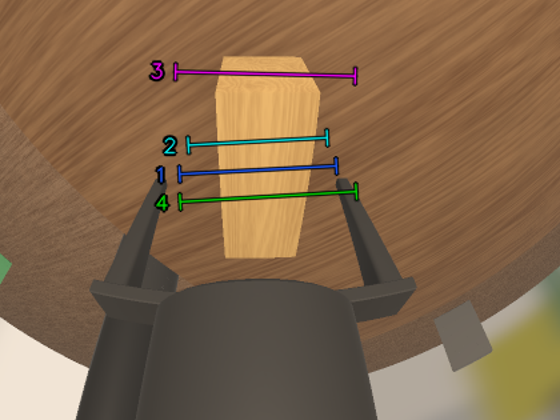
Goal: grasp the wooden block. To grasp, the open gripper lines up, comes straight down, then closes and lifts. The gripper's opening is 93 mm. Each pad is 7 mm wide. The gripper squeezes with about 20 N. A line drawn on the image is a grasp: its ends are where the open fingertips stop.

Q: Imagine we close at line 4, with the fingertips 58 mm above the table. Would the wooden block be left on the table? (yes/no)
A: yes
